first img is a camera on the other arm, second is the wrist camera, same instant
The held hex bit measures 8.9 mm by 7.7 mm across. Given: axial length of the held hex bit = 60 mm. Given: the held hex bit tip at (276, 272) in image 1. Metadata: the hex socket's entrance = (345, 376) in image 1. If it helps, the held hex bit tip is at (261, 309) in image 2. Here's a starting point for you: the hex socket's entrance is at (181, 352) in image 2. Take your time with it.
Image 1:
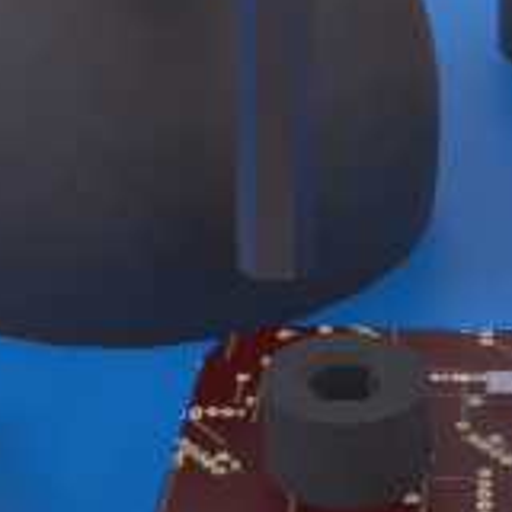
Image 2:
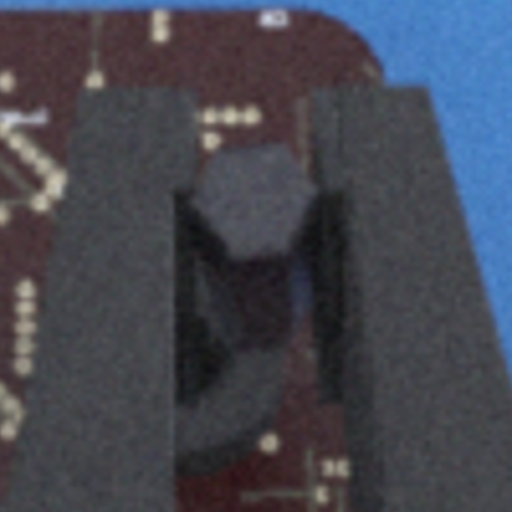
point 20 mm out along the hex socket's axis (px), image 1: (339, 225)
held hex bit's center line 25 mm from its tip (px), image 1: (274, 61)
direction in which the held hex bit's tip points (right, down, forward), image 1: [0.01, 0.98, 0.22]
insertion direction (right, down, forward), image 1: [0.05, 0.93, 0.37]
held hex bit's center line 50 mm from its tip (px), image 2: (255, 222)
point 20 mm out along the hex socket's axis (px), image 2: (177, 293)
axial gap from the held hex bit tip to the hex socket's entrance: 13.8 mm
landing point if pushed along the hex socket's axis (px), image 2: (259, 349)
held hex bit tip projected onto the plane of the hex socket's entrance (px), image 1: (282, 375)
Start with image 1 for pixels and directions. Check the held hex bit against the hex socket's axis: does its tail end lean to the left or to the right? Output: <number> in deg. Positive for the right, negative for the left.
2
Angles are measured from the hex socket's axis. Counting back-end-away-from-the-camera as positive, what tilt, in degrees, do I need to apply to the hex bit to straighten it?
-9 degrees
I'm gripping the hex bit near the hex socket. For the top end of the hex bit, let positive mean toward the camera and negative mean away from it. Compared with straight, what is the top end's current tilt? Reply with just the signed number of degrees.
-9
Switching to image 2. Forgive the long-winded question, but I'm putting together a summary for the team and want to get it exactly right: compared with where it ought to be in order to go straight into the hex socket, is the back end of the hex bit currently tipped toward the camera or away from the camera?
Toward
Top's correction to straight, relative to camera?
9° away from the camera.
